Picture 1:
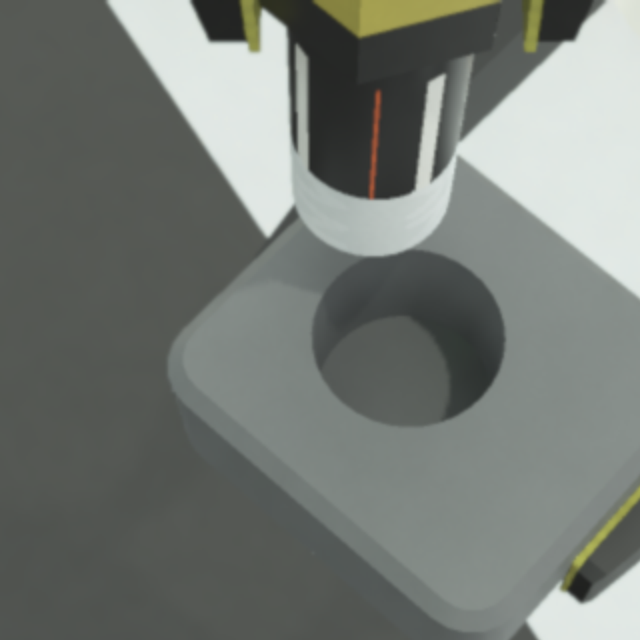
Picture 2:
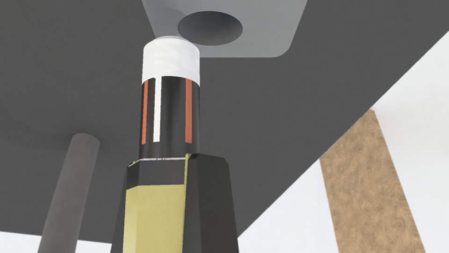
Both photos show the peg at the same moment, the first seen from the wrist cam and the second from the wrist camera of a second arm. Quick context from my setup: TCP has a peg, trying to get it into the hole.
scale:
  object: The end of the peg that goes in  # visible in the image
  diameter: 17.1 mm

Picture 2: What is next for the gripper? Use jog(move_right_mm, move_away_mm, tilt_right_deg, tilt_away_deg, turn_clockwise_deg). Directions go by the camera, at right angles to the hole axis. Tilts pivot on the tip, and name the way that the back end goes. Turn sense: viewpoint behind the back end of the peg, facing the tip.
jog(12.1, 5.1, -1, 1, 0)
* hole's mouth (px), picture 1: (408,336)
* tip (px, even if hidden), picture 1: (370,194)
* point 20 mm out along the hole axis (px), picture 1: (414,251)
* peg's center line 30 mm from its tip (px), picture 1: (381,21)
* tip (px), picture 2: (172,46)
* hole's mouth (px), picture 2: (210,29)
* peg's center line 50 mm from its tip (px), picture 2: (168,213)
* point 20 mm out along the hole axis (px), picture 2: (209,85)
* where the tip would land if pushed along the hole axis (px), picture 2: (173,19)
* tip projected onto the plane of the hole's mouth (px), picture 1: (370,237)
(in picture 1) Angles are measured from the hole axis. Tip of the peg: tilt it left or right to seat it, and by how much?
Right by 2°
